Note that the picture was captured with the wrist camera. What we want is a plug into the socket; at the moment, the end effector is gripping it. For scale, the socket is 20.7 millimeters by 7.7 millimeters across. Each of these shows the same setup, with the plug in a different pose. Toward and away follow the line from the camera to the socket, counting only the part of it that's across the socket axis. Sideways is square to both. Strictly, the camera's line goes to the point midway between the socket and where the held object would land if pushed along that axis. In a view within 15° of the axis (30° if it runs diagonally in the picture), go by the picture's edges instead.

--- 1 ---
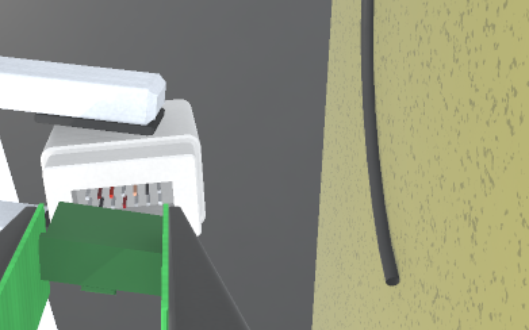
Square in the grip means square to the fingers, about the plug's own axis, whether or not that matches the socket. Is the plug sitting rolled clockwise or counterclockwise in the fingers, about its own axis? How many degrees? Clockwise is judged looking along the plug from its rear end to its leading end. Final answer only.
Clockwise, 9°
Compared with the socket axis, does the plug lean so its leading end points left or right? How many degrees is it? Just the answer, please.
Right, 2°
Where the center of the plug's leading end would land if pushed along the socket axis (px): (111, 209)

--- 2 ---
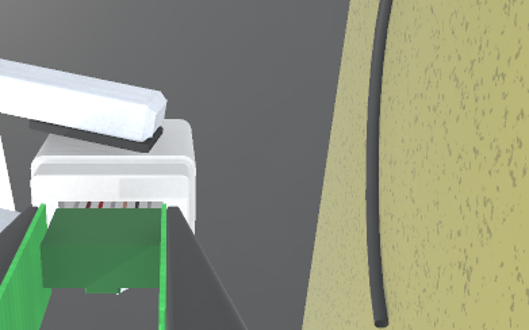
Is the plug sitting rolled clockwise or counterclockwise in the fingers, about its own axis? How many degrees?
0°
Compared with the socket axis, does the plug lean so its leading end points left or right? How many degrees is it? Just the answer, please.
0°
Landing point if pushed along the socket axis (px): (111, 219)

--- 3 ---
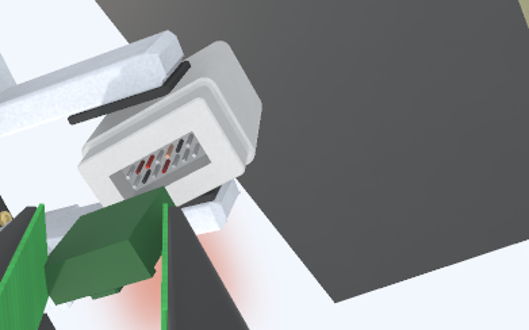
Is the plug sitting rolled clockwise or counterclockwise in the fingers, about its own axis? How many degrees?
Counterclockwise, 31°
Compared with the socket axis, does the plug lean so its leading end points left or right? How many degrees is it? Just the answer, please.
Right, 7°
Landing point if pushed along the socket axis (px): (144, 187)

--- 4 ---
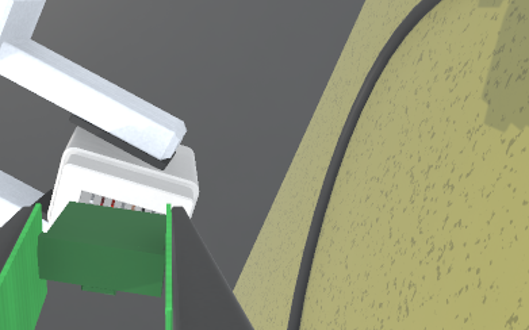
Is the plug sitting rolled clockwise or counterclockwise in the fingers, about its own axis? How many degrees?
Clockwise, 6°
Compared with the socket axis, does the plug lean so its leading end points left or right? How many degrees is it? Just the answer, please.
Right, 7°
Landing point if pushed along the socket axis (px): (127, 184)

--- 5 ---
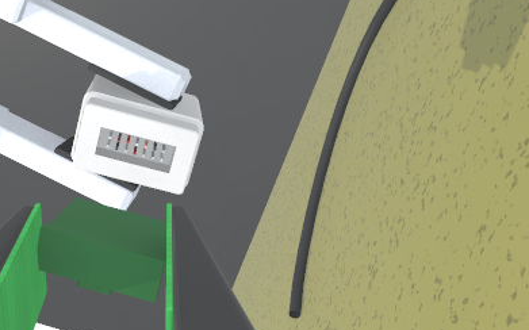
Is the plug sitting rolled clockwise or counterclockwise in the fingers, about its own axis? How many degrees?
Clockwise, 13°
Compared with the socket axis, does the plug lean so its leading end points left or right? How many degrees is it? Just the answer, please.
Right, 10°
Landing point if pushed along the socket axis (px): (135, 150)

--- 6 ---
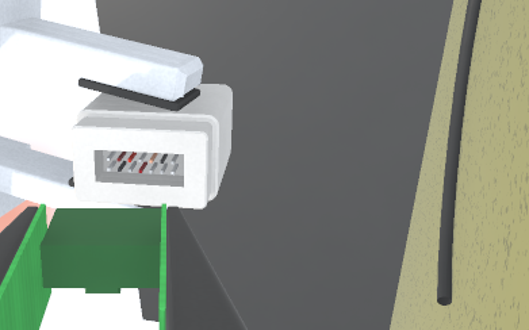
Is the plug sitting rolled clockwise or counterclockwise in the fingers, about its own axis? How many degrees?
0°
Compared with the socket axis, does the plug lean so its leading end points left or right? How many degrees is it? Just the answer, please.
Left, 10°
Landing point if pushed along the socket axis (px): (138, 180)
